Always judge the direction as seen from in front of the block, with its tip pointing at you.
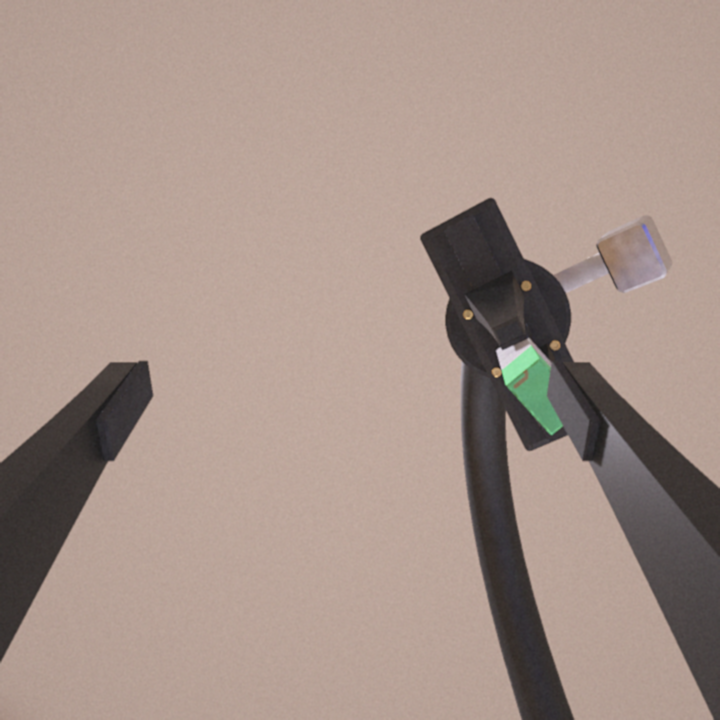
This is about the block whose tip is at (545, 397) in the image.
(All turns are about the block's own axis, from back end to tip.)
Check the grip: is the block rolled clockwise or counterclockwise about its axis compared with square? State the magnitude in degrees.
Counterclockwise, 15 degrees

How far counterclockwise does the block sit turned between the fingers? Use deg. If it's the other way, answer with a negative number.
+15

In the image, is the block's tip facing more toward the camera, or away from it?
Toward
